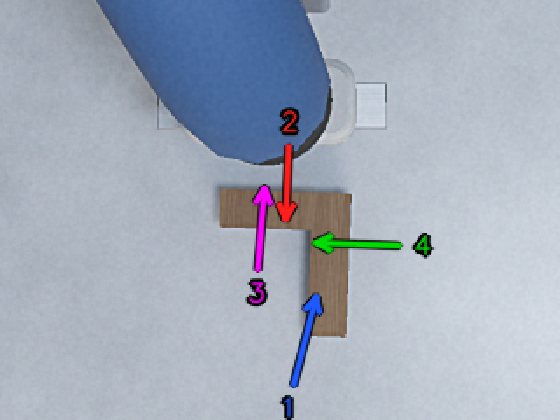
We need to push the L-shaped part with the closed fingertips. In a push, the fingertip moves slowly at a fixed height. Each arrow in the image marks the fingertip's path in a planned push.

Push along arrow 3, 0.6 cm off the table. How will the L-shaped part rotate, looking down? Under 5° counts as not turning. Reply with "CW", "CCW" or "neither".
CW
